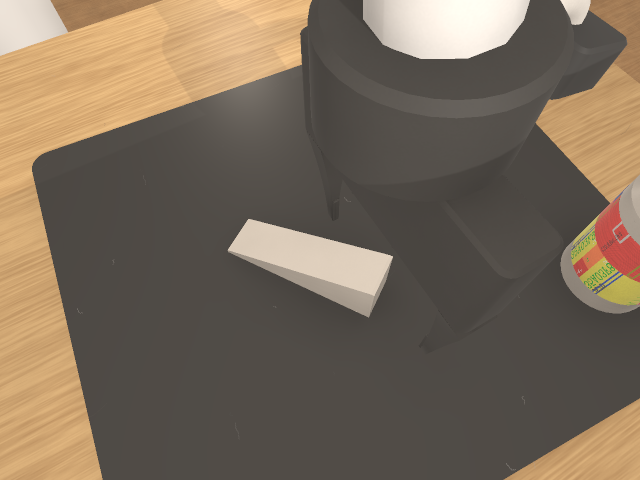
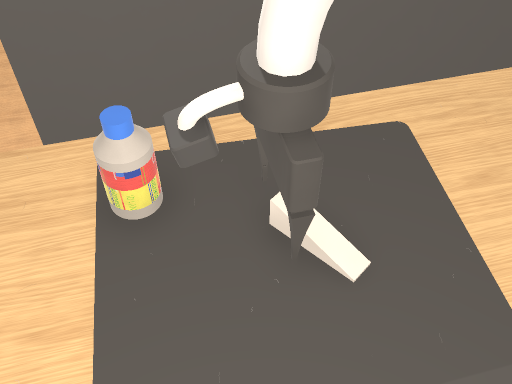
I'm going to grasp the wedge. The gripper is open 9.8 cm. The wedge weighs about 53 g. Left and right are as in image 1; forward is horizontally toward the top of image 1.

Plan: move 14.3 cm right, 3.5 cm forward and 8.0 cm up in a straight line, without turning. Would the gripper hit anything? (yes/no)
yes
